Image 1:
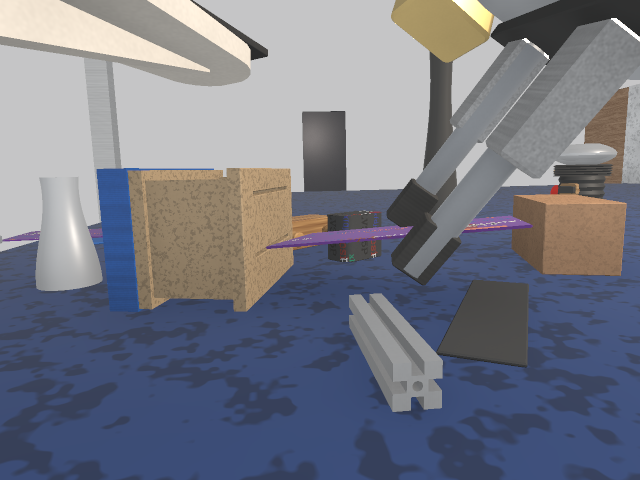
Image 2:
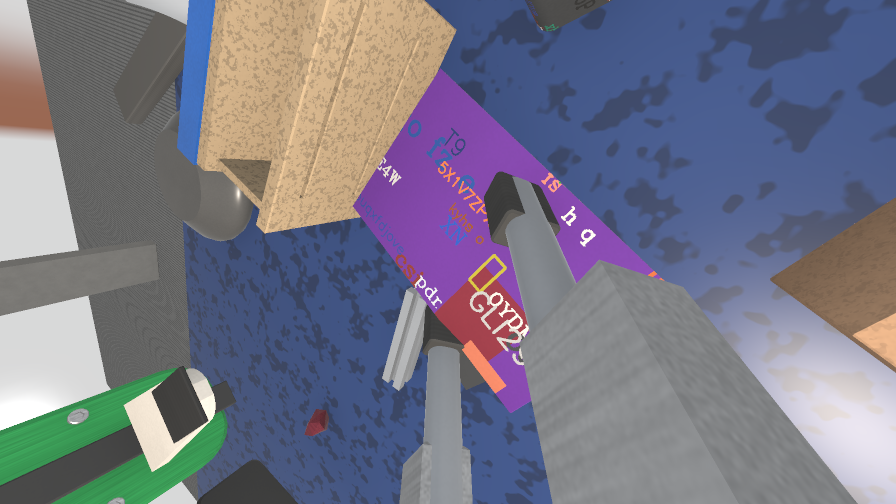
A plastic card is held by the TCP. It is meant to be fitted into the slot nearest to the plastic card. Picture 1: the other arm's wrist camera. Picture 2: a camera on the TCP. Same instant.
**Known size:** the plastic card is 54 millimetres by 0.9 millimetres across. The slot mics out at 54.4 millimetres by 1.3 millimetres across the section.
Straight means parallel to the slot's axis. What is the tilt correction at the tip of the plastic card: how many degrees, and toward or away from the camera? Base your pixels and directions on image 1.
8° toward the camera

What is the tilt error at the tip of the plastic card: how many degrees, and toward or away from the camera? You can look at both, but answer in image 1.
8° away from the camera

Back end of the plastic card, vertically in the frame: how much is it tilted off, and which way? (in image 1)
5°, up

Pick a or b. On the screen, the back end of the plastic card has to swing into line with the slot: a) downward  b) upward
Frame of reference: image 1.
a

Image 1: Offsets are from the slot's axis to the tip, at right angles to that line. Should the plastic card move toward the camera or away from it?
away

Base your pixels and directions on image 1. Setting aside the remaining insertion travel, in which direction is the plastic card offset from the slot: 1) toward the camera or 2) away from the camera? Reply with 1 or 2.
1

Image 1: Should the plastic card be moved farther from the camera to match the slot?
Yes

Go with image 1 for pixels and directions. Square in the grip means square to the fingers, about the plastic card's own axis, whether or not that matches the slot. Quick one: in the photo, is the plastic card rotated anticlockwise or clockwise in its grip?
It's rotated clockwise in its grip.

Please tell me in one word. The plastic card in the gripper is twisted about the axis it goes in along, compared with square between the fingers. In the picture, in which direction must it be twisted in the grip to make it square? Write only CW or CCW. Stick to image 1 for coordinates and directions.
CCW

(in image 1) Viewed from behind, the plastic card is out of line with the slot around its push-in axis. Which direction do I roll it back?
Counterclockwise

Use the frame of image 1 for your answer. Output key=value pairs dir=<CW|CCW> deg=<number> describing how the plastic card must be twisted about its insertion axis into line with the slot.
dir=CCW deg=3

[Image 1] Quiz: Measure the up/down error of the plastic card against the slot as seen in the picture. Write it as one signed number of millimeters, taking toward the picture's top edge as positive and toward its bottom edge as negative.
+1.6 mm

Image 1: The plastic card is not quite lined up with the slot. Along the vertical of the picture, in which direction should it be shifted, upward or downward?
Downward
